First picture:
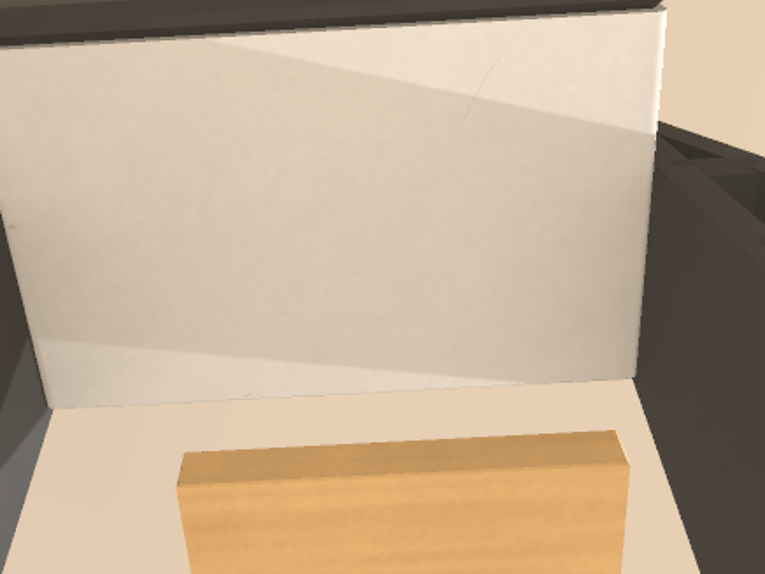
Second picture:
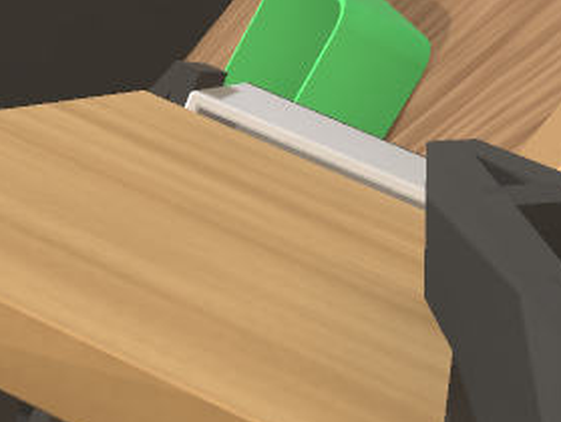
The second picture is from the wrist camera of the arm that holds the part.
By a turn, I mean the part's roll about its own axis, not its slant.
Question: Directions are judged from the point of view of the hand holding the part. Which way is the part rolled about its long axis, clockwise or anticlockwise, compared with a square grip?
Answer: clockwise

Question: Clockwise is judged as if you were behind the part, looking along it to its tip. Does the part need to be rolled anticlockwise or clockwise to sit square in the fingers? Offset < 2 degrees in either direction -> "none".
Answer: anticlockwise

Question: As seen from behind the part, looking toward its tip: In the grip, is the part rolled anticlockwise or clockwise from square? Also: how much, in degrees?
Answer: 26 degrees clockwise

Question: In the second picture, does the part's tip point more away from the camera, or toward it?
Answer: away
